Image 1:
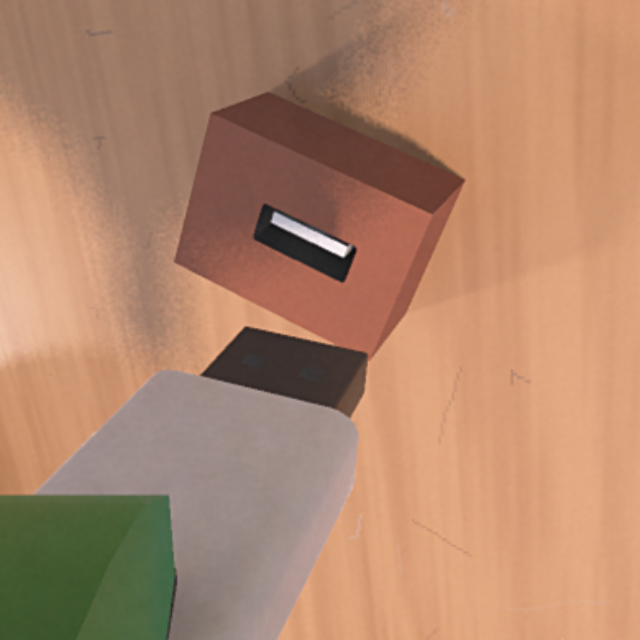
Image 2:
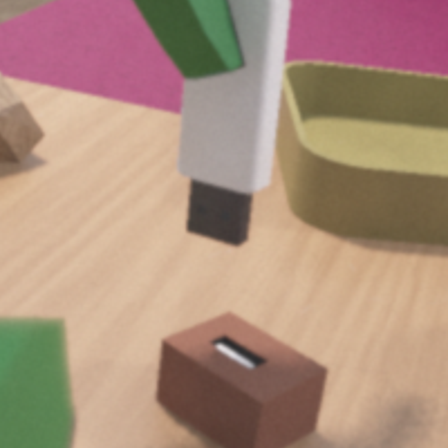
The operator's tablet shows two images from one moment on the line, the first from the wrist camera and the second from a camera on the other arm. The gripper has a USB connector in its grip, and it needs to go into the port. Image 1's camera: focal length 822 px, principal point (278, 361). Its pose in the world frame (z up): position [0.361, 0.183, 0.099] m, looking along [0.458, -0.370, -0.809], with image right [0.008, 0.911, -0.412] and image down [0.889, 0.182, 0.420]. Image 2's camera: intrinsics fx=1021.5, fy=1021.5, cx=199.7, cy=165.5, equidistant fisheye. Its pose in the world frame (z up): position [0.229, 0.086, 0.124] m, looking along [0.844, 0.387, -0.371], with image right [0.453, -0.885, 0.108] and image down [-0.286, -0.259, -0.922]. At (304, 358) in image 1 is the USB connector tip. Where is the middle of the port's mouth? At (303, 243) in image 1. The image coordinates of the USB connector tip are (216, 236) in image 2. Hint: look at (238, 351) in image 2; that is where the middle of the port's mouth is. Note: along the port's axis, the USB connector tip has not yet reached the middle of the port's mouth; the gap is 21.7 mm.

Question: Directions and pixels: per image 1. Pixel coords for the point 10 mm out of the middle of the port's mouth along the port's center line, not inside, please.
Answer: (267, 272)

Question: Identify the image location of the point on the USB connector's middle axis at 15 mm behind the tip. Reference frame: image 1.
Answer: (237, 450)

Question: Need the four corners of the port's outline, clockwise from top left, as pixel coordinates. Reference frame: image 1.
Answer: (263, 202), (358, 247), (344, 284), (252, 239)

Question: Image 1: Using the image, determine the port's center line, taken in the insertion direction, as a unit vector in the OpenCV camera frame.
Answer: [0.41, -0.42, 0.81]

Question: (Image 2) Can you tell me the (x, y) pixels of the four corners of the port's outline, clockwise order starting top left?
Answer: (208, 341), (224, 334), (269, 361), (252, 369)

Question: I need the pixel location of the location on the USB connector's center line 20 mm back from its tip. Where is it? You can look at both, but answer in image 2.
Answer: (226, 139)

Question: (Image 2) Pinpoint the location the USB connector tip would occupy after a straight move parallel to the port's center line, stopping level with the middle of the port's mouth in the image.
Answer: (204, 330)

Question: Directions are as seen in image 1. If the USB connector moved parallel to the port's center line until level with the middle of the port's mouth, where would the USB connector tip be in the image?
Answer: (378, 278)

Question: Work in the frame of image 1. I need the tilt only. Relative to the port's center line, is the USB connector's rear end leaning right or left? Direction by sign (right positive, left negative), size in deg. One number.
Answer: +3

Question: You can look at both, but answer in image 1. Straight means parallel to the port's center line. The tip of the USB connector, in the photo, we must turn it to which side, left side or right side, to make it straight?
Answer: right

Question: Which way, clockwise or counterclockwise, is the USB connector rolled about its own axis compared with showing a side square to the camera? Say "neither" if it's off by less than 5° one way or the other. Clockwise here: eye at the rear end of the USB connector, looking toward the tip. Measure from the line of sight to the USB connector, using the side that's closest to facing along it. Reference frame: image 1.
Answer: Counterclockwise

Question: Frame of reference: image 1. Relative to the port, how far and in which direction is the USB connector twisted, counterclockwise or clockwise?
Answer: It's twisted 15° counterclockwise.

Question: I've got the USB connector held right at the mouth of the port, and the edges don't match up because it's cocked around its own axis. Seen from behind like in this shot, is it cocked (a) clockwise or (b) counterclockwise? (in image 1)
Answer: b

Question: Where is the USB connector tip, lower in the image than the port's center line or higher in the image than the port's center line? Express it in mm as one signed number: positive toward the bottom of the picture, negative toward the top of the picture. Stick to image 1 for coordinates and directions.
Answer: +3

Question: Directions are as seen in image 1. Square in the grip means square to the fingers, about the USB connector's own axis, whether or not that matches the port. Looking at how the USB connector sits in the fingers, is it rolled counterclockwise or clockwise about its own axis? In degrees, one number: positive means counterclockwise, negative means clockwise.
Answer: -3

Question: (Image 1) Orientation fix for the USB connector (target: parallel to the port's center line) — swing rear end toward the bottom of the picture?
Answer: No

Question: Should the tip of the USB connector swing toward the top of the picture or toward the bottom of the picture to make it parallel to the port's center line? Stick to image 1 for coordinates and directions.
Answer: Down

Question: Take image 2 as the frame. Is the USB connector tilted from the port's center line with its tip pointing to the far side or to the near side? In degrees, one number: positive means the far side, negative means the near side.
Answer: -4

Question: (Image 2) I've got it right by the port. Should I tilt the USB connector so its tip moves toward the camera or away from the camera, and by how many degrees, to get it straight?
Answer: Tip away from the camera, 4°
